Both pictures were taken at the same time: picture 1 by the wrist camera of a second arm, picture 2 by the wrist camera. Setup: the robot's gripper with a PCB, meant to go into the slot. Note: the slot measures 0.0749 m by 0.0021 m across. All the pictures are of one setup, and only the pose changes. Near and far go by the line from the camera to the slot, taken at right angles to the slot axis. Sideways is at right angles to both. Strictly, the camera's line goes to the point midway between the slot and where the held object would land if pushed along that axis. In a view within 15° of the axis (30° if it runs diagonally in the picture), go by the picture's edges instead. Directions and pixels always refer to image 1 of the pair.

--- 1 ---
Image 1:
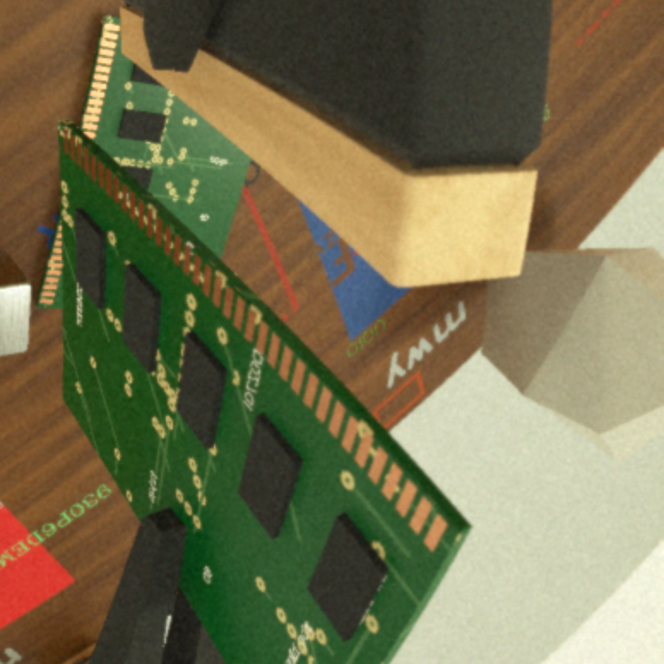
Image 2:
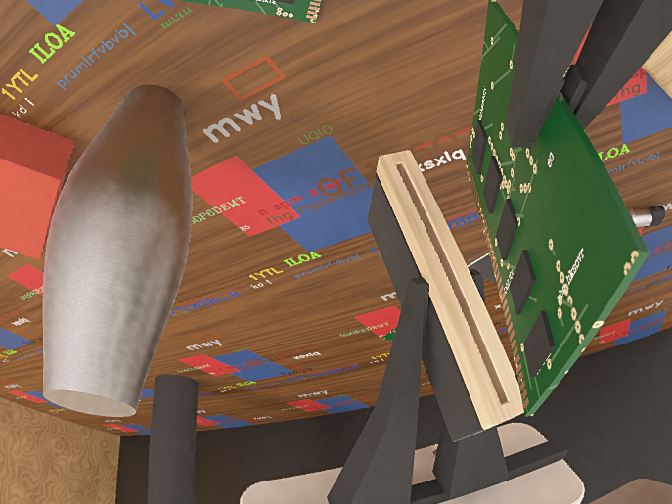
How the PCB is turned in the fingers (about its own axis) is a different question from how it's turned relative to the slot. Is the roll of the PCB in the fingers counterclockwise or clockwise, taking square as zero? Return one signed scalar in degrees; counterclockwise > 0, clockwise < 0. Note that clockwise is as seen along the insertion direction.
-1
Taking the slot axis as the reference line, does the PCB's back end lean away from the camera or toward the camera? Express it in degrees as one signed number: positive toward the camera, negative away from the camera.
-12
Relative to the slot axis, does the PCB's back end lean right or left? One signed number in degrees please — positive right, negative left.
-2
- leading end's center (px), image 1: (219, 265)

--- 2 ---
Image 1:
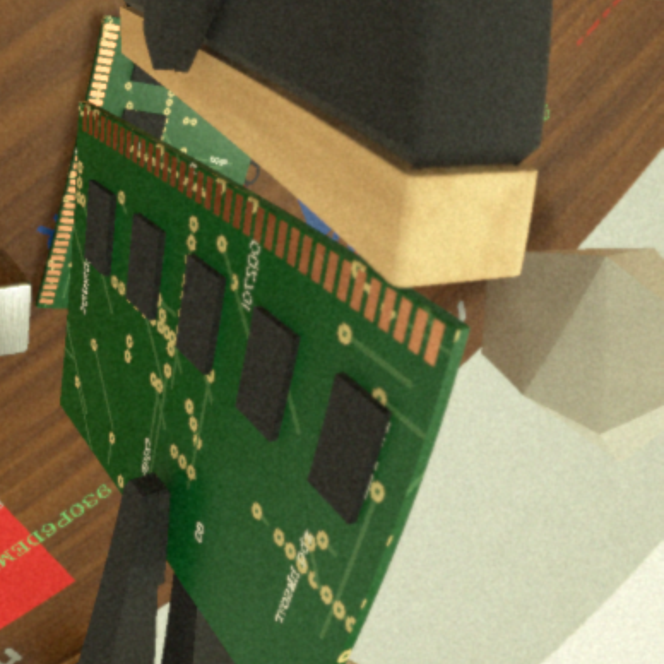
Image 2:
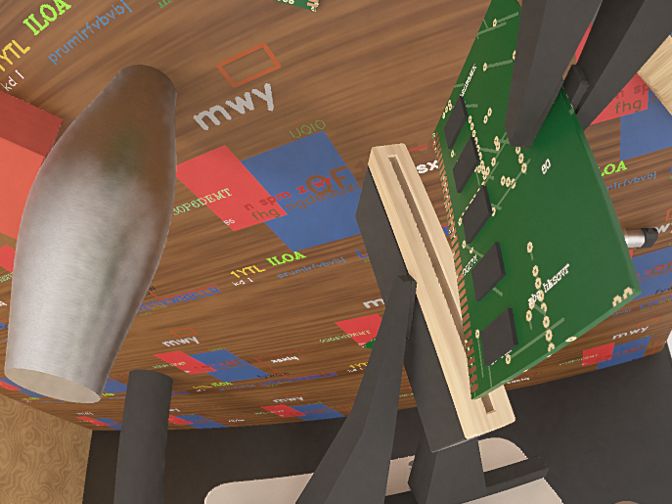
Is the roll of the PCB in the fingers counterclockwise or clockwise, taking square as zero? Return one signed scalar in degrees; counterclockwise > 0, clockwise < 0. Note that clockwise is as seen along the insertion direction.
0
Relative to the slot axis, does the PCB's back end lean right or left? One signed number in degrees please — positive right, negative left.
-4
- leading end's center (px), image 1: (220, 175)

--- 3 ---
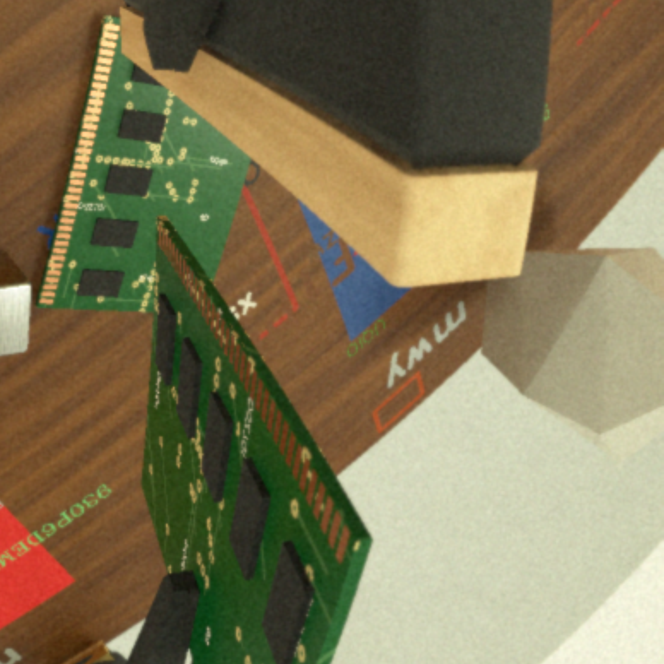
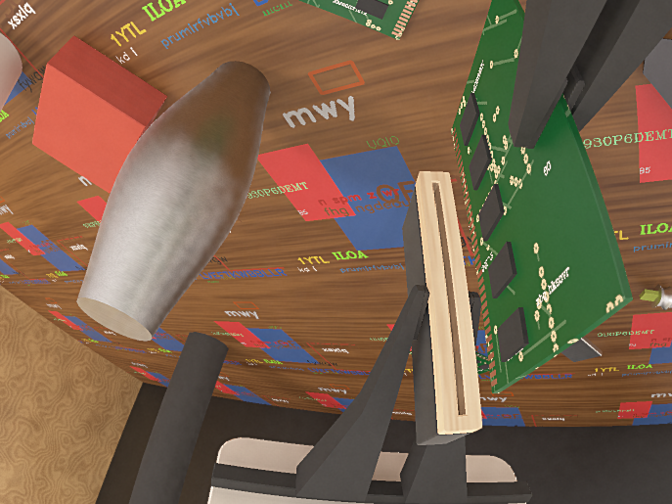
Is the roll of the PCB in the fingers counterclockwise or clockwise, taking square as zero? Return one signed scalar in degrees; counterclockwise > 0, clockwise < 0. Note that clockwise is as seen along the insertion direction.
0
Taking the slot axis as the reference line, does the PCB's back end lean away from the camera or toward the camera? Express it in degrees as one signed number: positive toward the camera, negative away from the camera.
0
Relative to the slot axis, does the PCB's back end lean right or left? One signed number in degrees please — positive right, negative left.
0
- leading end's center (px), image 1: (237, 327)

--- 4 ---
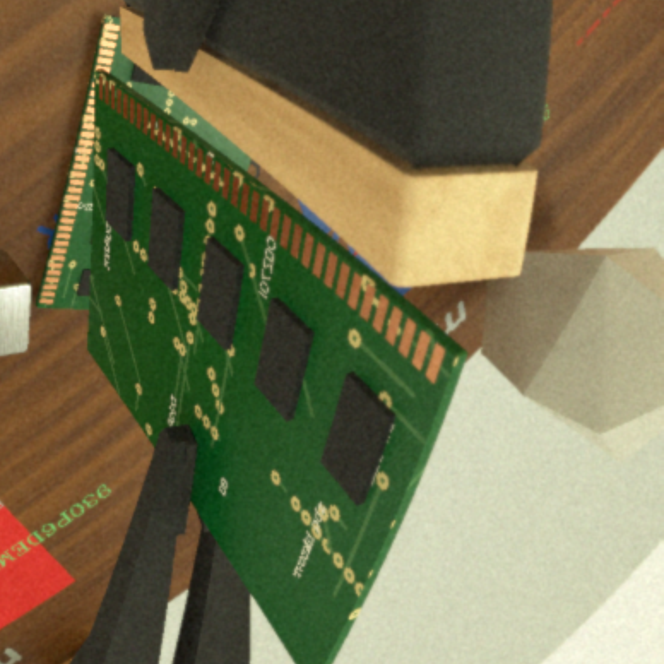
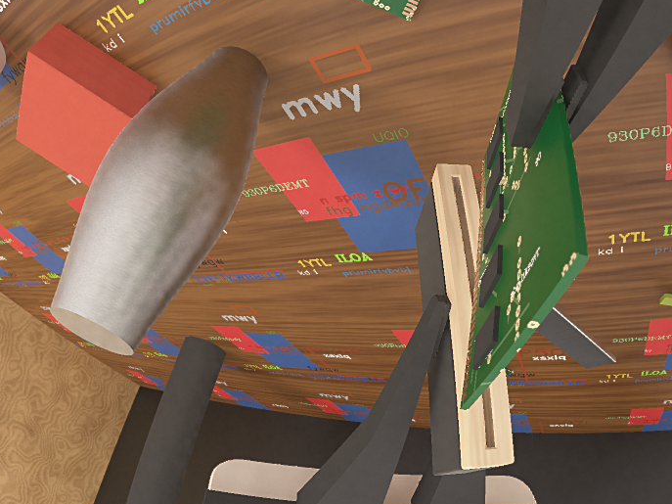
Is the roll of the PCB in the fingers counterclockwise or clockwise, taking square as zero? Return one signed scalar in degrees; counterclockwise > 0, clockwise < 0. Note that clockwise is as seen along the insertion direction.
-15
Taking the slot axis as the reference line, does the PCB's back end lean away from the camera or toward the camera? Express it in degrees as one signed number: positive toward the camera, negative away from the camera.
-8
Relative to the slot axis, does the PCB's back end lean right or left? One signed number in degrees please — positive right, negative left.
-3
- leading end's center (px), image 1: (237, 168)

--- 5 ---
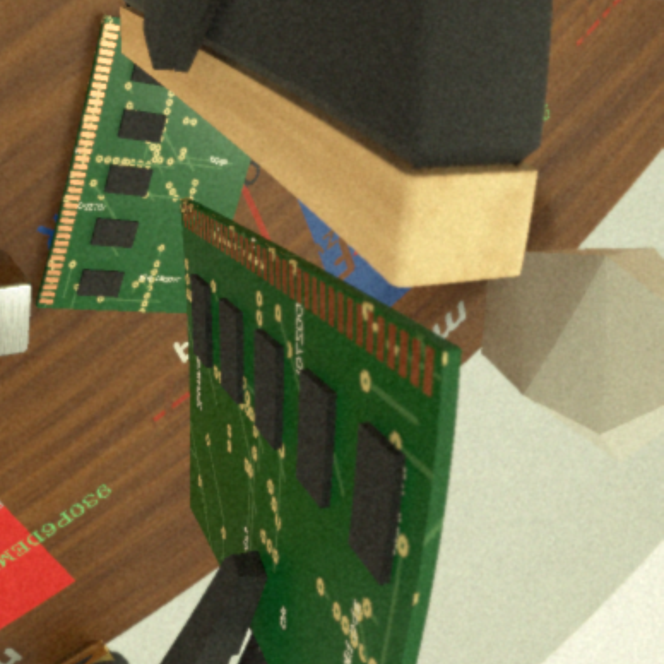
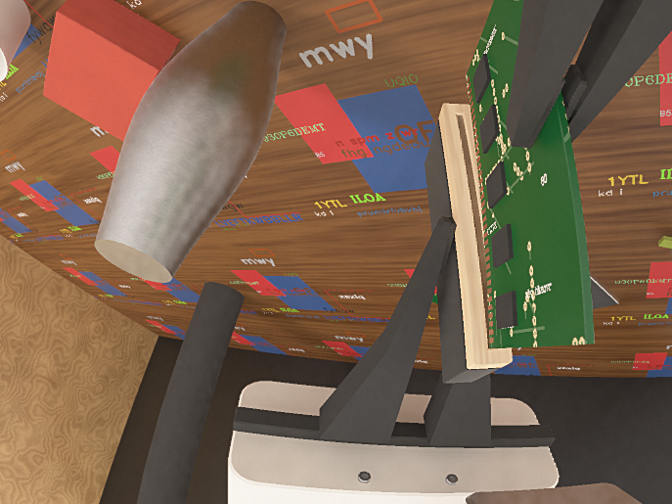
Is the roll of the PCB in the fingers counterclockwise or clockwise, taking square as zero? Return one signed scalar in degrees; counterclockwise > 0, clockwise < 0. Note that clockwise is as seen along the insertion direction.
1
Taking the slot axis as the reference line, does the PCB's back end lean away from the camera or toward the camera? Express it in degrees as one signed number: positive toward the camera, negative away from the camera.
9
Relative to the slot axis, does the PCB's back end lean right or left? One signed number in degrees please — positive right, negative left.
7
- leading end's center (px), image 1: (273, 245)

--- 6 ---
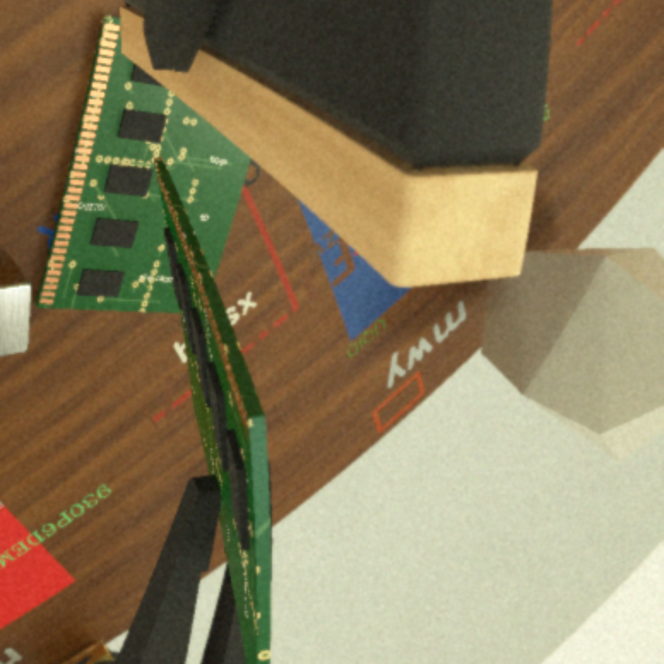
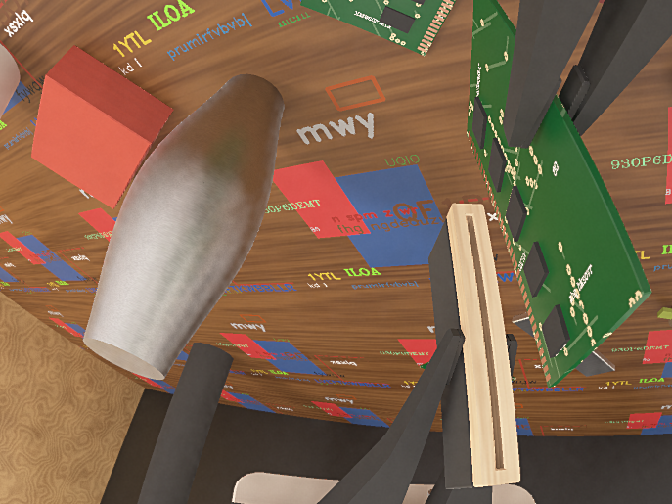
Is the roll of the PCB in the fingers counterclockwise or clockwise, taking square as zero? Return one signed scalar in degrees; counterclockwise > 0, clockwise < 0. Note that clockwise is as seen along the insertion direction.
7
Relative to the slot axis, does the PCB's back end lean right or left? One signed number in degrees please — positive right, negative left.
11
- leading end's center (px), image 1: (195, 247)
